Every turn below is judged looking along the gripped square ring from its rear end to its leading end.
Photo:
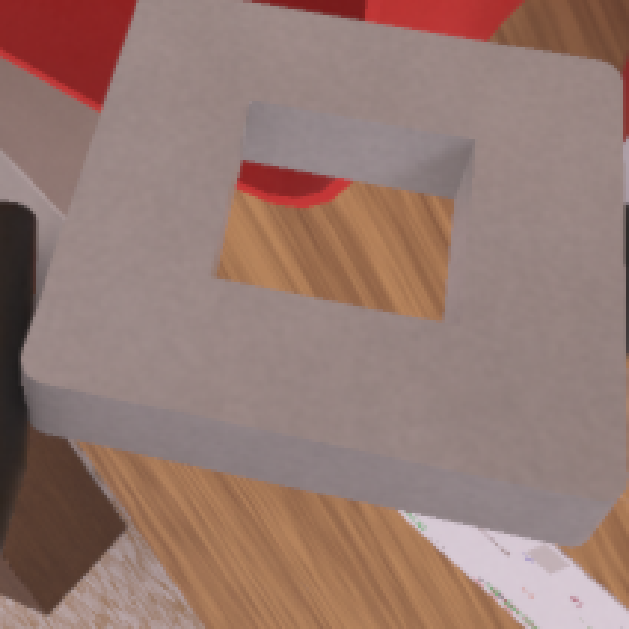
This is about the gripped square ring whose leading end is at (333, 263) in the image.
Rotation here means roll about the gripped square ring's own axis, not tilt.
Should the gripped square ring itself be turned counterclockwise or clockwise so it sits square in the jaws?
Counterclockwise
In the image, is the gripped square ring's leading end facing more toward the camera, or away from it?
Away
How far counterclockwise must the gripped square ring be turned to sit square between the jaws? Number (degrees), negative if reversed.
13
